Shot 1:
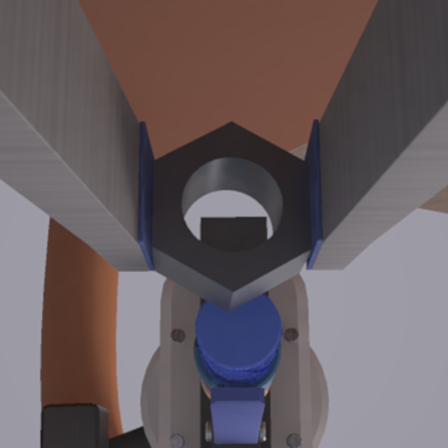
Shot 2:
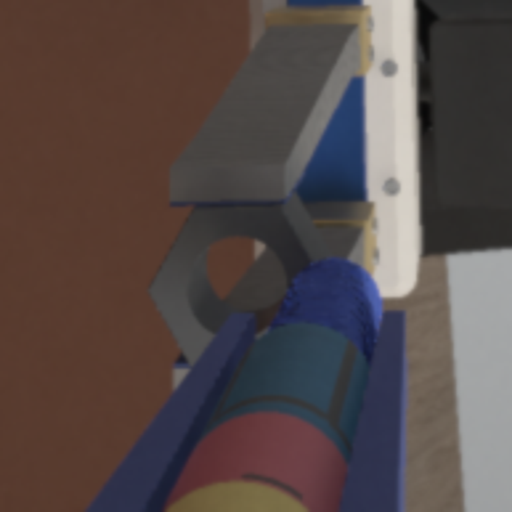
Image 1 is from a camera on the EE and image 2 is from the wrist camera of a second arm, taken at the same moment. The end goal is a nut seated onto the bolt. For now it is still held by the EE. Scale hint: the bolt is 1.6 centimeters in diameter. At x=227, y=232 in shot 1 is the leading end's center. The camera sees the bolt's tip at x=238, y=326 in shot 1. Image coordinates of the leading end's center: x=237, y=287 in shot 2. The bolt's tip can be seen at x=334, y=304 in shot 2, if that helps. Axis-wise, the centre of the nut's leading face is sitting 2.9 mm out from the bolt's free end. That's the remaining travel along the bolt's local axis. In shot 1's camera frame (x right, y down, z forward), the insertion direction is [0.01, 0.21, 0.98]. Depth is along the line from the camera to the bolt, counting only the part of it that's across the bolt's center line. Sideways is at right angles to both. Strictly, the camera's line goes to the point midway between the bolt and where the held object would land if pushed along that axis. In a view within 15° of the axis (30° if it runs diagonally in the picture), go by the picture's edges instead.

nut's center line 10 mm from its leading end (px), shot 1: x=231, y=212
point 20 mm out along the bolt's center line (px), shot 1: x=239, y=302
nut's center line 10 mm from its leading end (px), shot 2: x=248, y=269
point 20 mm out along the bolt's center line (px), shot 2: x=350, y=259
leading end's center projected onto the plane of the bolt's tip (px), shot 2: x=232, y=295
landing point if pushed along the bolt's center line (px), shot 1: x=227, y=237
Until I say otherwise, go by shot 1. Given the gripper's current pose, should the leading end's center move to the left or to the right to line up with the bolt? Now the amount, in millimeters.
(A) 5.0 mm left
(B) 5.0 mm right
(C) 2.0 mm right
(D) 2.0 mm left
C
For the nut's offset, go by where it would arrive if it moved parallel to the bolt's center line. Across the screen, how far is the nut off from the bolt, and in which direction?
2.0 mm to the left
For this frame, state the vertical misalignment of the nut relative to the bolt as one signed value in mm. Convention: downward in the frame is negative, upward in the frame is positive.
+16.5 mm
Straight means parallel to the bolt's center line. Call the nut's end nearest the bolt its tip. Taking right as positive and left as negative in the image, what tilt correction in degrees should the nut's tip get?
4°
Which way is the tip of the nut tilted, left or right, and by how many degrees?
Left, 4 degrees
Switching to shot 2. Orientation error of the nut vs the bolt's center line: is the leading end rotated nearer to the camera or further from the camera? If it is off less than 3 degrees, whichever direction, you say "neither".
nearer
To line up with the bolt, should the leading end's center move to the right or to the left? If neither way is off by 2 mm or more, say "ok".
right
